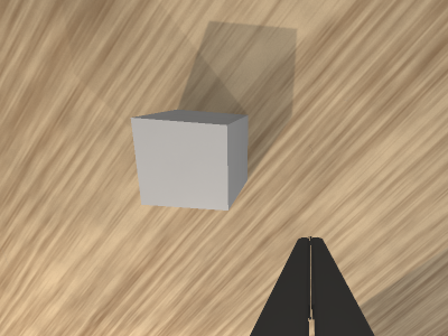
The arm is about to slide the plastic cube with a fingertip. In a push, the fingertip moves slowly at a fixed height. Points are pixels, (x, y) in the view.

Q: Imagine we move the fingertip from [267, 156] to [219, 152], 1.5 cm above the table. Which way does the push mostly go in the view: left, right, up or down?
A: left

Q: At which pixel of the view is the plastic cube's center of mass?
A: [200, 155]

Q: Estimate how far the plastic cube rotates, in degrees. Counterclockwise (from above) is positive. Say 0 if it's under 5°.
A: 0
